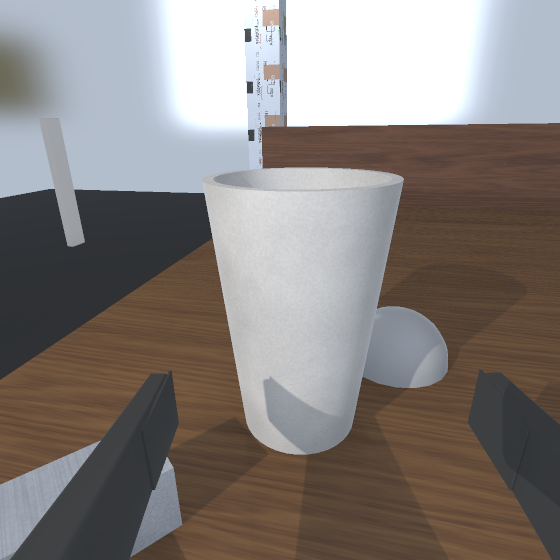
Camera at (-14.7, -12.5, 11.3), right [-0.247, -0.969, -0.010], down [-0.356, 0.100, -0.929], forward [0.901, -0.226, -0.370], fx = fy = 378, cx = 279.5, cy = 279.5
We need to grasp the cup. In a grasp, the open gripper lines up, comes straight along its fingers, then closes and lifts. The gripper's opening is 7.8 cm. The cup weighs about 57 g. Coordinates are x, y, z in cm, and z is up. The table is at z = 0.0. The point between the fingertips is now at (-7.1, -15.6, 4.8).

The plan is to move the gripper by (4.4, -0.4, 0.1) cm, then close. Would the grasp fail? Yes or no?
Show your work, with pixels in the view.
Open fingertips: (187, 317) and (398, 316)
Their height above the table: 4.9 cm
Way in: clear.
The fingers overlap it by 2.3 cm from their tips.
Width at the pads: 5.4 cm
Once gripped, the pads press on it about 10° from head-on.
Weight: about 57 g
Center of mass: (300, 312)
The pads can hold that.
Answer: No

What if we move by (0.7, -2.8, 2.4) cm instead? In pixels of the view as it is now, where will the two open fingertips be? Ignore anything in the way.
(270, 293) and (558, 292)

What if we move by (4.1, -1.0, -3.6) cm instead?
(210, 401) and (404, 401)

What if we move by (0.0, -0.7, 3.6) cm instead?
(189, 268) and (526, 266)
